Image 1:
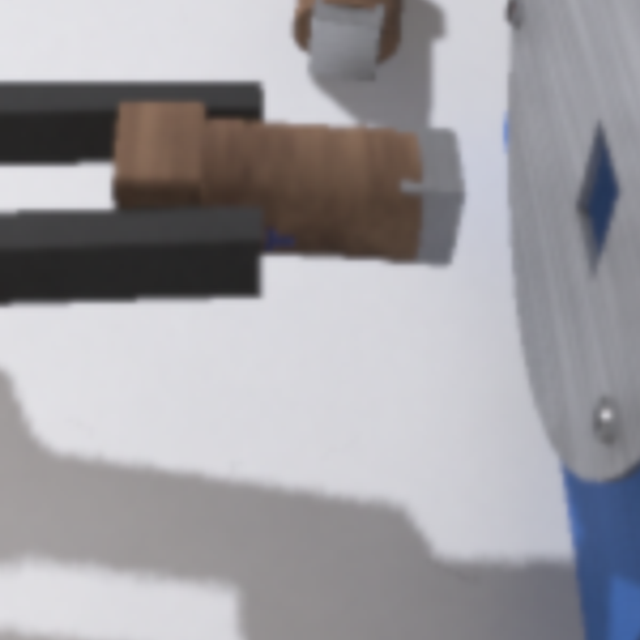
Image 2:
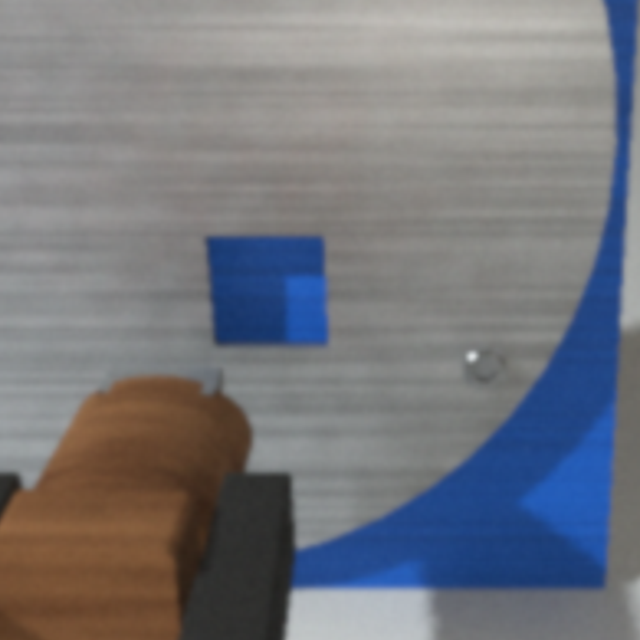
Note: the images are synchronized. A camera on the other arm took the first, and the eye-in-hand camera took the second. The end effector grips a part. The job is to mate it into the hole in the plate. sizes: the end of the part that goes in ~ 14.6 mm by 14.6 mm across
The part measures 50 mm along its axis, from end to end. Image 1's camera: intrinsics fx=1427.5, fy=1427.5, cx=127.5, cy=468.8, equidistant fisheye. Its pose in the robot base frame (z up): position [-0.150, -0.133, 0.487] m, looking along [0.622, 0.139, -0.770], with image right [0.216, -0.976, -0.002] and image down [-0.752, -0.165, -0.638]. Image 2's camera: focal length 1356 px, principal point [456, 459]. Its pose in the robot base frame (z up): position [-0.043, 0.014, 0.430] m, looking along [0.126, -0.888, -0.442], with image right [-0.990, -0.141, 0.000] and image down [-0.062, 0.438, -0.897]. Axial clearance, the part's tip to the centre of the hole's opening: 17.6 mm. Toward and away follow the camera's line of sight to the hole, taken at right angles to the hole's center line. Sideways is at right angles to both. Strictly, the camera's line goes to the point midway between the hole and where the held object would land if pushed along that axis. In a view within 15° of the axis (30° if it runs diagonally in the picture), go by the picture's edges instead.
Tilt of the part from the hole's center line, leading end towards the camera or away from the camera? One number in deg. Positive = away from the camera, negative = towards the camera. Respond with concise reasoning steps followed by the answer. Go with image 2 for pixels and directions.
If it were straight, the part would be seen about 27° from end-on
It's seen about 27° from end-on
Its rear end leans 27 - 27 = 0°
Answer: 0
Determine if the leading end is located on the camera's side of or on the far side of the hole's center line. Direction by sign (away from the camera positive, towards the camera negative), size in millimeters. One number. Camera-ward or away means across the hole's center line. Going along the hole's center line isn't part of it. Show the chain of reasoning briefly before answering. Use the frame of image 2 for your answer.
Image 2: leading end at [171, 413], hole at [268, 292]
Image 1: leading end at [454, 197], hole at [596, 199]
Let g be the gap along the axis, d the offset away from image 2's camera, and s the offset to the right in image 2
s ≈ -5.7 mm
In image 2 it looks 19.9 mm out along the axis: 0.35 g + 0.93 d + 0.04 s = 19.9
In image 1 it looks 21.1 mm out along the axis: 0.96 g + 0.23 d - 0.12 s = 21.1
Solving: g = 17.7 mm, d = 15.0 mm
Answer: 15.0
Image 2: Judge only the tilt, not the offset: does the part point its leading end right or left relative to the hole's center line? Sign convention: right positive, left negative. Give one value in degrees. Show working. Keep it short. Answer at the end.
Leading end at [171, 413]
30 mm back along its center line: [125, 523]
If it were straight, that would be at [122, 521]
The difference has a component of 3.2 px right
At about 8.92 px/mm, that's 3.2 / 8.92 = 0.4 mm
Its rear end leans asin(0.4 / 30) = 1° that way, so its leading end points left
Answer: -1
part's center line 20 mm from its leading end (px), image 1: [320, 190]
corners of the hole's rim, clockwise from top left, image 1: [599, 116], [620, 191], [592, 283], [575, 206]
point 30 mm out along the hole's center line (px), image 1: [385, 181]
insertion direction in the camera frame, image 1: [1.00, 0.06, -0.05]
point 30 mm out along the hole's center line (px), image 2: [237, 373]
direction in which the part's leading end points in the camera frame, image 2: [-0.01, -0.45, 0.89]
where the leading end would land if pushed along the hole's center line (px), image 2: [194, 364]
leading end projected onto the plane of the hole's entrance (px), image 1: [568, 207]
